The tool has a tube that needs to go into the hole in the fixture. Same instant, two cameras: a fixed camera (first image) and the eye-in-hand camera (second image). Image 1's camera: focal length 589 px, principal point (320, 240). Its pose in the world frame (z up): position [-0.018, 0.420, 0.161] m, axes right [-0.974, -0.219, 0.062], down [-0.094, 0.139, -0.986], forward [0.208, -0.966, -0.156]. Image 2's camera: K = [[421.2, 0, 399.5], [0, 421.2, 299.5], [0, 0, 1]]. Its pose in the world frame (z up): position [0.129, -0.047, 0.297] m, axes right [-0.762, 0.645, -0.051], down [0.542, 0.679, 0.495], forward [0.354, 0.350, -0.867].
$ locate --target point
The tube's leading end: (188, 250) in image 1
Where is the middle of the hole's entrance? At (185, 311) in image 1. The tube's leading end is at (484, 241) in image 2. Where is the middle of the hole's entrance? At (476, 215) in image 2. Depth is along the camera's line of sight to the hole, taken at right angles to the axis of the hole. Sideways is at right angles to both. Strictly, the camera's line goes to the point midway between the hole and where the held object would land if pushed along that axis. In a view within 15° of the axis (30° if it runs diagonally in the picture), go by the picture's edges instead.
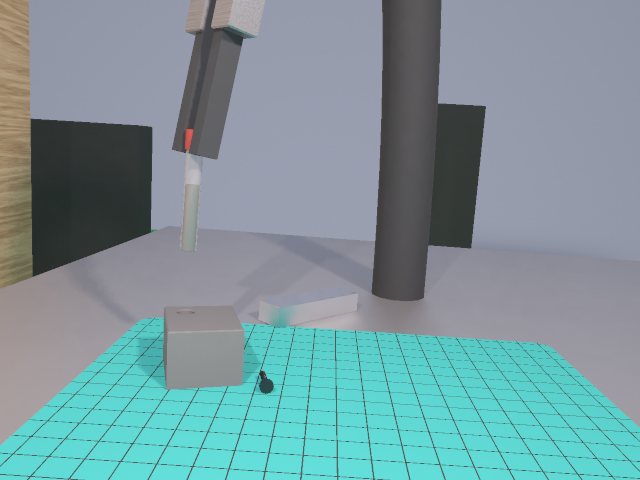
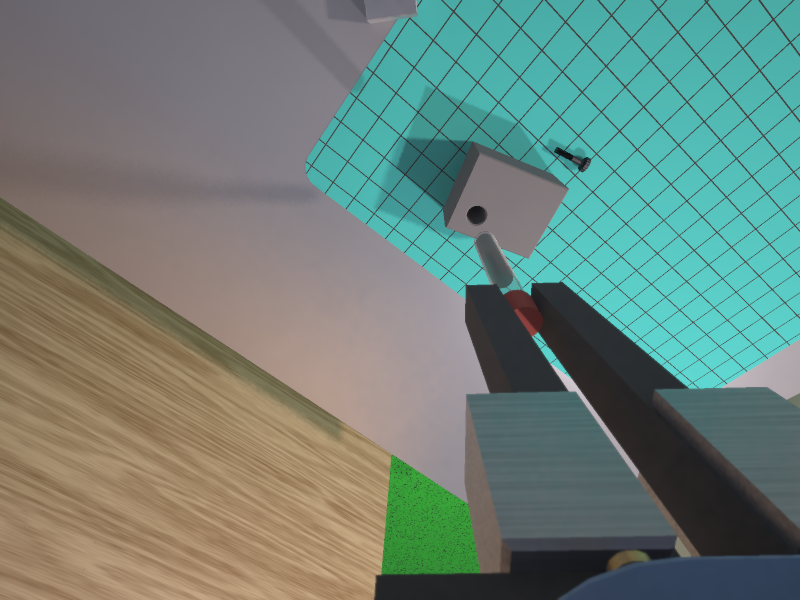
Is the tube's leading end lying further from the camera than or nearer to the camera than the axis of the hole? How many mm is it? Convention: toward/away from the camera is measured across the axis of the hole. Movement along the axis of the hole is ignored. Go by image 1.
Further, 0.9 mm

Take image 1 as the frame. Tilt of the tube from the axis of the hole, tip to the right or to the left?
Left

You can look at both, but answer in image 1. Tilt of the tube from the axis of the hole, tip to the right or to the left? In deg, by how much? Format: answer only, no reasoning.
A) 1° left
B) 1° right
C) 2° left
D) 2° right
C

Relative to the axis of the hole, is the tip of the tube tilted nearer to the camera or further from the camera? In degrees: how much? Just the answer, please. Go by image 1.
Further, 2°

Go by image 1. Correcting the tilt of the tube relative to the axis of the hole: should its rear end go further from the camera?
Yes
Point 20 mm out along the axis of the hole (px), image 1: (186, 284)
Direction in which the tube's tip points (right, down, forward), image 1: [-0.11, 0.98, 0.18]
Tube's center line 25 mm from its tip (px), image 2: (493, 259)
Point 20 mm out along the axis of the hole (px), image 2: (480, 226)
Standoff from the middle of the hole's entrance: 44.7 mm
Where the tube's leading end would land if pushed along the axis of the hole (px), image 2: (475, 214)
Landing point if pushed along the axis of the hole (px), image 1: (186, 311)
